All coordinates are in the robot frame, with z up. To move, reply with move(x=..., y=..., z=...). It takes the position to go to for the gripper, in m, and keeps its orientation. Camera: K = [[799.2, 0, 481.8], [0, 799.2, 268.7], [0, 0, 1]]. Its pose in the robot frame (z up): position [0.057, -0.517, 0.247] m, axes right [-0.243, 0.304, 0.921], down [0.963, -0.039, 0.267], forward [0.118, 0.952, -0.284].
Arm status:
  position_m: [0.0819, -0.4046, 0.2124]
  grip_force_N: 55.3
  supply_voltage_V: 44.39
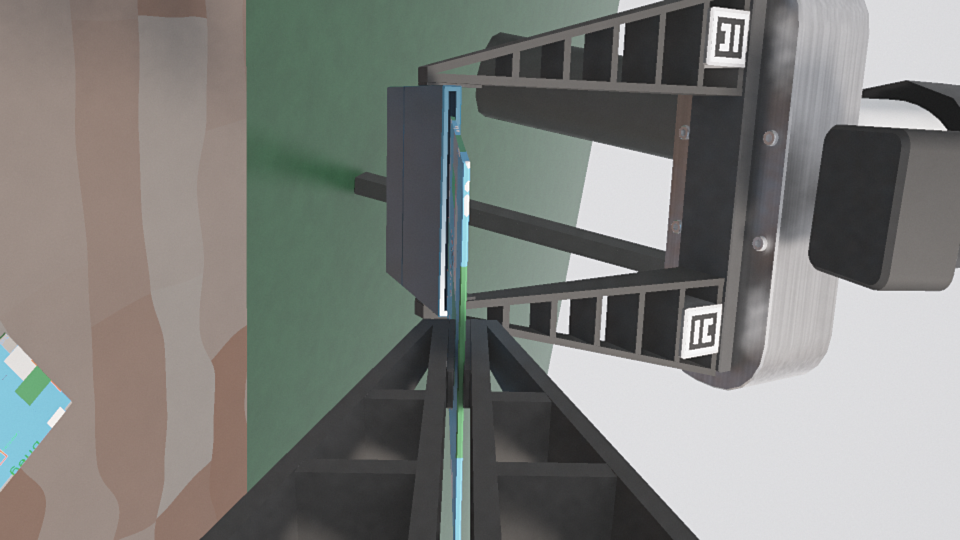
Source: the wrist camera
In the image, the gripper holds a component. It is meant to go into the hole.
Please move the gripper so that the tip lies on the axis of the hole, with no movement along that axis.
move(x=0.0759, y=-0.4030, z=0.2144)
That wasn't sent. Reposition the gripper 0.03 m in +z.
move(x=0.0819, y=-0.4046, z=0.2424)
